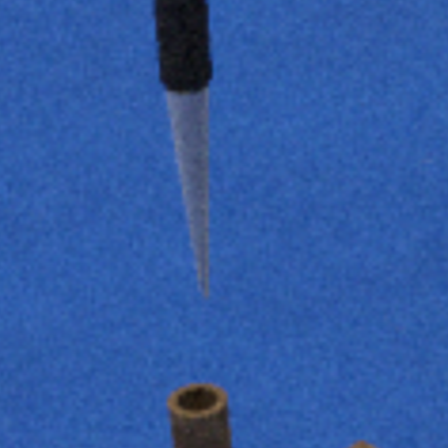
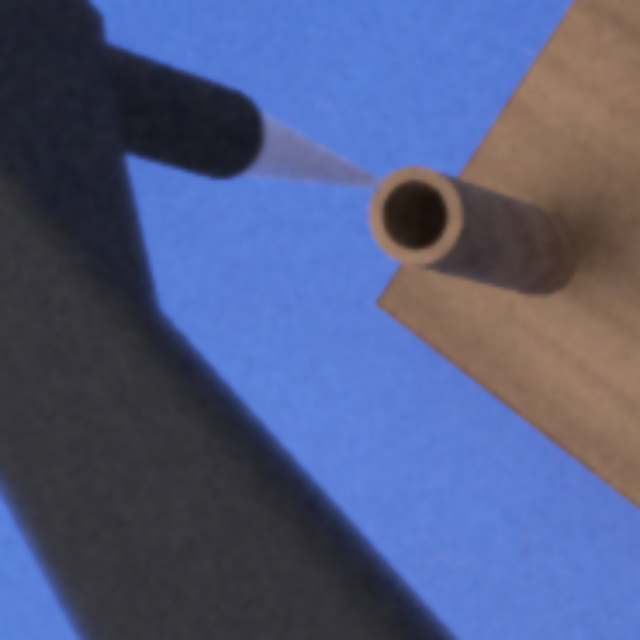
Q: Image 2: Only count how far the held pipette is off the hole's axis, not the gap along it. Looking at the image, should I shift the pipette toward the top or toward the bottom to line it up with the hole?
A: Shift it toward the bottom of the image.
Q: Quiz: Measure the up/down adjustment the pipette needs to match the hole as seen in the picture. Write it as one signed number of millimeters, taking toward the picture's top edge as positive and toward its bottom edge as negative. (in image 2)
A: -1.6 mm
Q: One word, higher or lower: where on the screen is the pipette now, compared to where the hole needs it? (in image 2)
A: higher
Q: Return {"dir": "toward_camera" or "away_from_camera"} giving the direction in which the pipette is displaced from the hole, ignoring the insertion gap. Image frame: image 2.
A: {"dir": "toward_camera"}
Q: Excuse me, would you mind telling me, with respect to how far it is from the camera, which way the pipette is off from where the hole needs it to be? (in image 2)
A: Too near the camera
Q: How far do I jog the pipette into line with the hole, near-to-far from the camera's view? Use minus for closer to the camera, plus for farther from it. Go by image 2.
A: +2.1 mm
